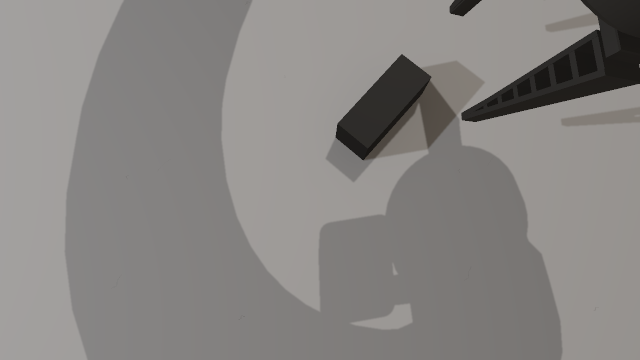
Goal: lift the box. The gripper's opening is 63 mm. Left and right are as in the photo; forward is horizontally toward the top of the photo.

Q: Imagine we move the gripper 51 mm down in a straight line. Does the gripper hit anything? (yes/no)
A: yes
